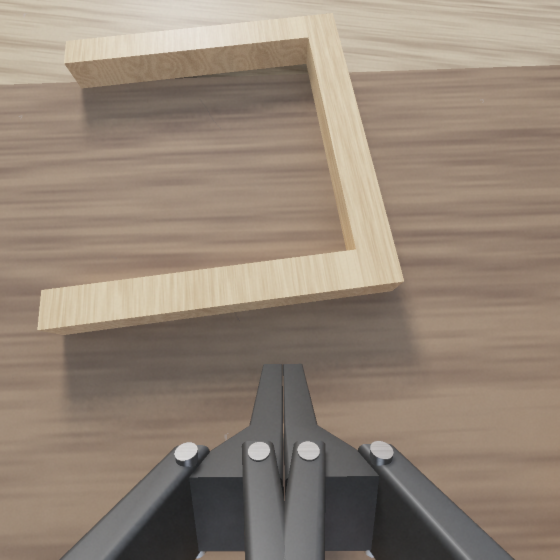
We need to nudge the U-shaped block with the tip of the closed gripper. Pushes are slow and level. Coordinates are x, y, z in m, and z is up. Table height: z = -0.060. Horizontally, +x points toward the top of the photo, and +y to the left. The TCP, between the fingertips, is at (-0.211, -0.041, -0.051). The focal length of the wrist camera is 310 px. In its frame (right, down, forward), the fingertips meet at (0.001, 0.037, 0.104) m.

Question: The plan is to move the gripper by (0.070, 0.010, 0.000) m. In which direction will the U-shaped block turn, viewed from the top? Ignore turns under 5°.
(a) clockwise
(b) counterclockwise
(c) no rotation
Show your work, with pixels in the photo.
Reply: The push goes from (283, 391) to (257, 206).
In the photo, it goes mostly up.
The center of mass is at (253, 150). Projected to the push's height, it's at (252, 146).
The push's line passes through the center of mass.
Pushing up, through the center of mass, slides it with almost no turn.
Answer: c
